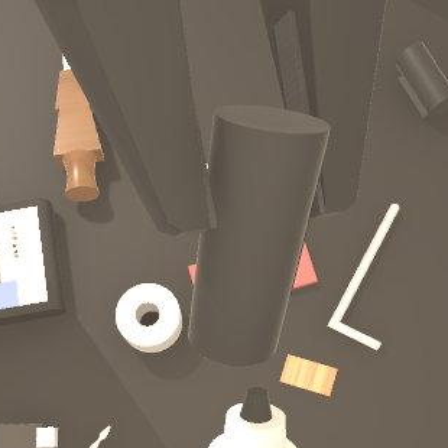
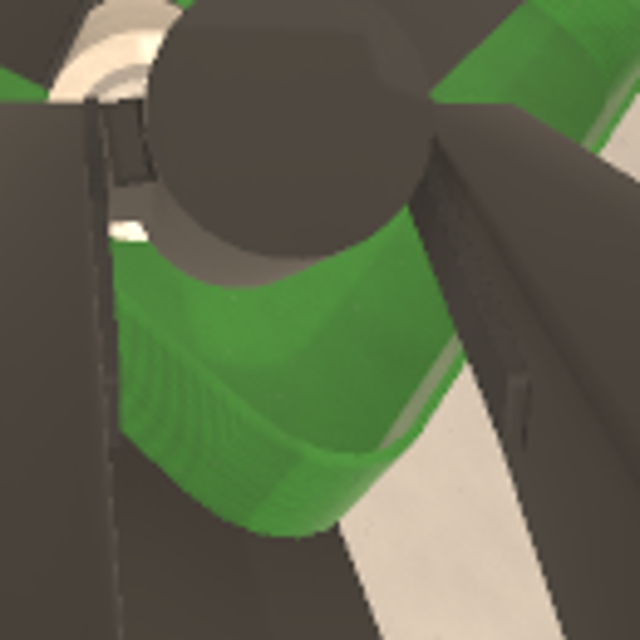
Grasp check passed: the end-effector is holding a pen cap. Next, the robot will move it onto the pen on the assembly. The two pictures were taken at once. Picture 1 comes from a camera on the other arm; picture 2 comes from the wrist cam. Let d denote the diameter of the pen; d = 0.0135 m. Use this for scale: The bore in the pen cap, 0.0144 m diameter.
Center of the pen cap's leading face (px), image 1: [232, 341]
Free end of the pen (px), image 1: [257, 391]
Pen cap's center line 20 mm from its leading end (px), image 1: [250, 238]
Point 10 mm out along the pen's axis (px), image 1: [260, 344]
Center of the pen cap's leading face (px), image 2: [235, 178]
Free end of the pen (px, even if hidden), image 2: [148, 158]
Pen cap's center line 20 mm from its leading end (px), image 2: [259, 147]
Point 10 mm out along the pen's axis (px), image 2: [151, 176]
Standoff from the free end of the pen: 11.9 mm
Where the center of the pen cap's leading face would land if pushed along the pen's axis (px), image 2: [226, 156]
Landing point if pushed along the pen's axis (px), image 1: [229, 398]

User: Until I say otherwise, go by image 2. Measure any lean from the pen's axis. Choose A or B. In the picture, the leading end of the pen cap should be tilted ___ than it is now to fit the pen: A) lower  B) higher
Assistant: B

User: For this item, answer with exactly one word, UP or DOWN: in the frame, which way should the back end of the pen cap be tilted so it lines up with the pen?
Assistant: DOWN

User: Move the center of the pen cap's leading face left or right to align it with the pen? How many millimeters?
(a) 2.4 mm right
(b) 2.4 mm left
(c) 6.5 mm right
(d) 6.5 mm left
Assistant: d

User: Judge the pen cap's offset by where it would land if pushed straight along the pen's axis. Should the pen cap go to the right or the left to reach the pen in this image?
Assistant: The left

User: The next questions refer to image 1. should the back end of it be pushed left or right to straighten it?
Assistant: left

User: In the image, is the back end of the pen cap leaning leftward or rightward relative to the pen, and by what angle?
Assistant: Rightward, 7°

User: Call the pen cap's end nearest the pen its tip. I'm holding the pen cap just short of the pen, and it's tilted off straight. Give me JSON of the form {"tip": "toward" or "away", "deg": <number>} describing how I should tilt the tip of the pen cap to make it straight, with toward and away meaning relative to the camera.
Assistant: {"tip": "toward", "deg": 13}

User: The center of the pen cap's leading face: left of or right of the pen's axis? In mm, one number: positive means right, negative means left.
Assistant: -5.4
